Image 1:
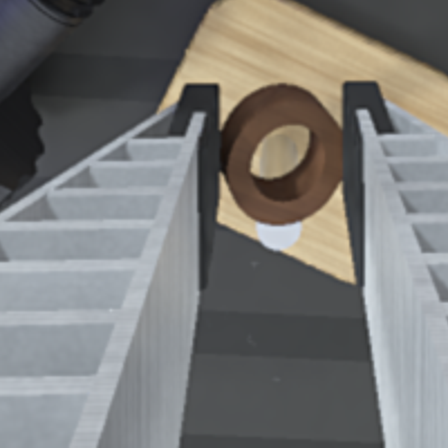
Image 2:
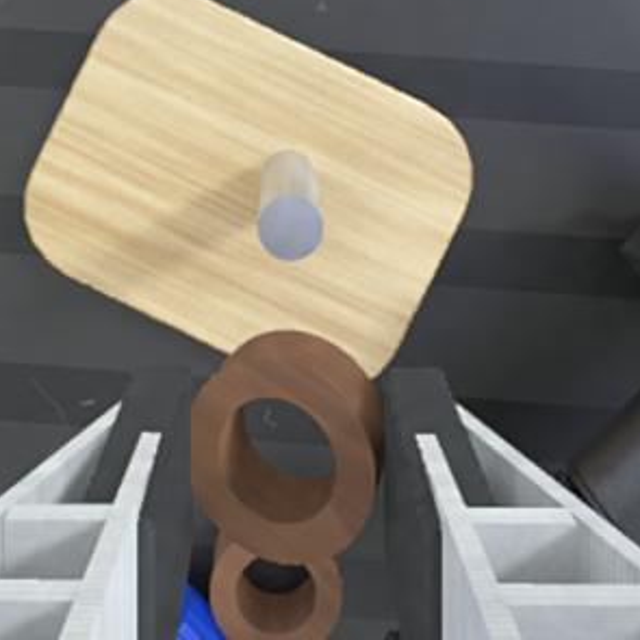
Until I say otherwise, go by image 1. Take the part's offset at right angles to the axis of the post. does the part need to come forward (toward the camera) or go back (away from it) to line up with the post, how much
back, 19.0 mm

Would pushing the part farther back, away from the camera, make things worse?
No

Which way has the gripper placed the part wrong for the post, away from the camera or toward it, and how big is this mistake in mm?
Toward the camera, 19.0 mm.

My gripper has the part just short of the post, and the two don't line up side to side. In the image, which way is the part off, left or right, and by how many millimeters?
Left, 0.8 mm

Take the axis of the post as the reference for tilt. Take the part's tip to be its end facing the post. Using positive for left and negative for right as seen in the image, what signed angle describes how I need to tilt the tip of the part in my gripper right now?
-17°

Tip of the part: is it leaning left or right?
Left.
